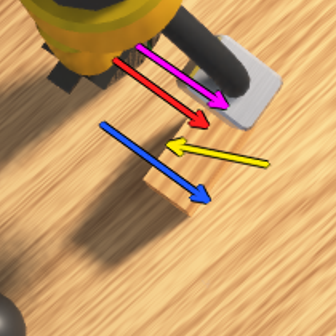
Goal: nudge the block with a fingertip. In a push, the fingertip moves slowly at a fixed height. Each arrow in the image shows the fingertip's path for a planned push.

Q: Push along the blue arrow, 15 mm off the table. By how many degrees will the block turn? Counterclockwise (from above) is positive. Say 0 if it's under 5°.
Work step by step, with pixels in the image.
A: The push goes from (102, 124) to (206, 200).
In the image, it goes mostly right.
The center of mass is at (200, 154).
The push's line passes below the center of mass.
Pushing right, below the center of mass, turns it counterclockwise.
Answer: 56
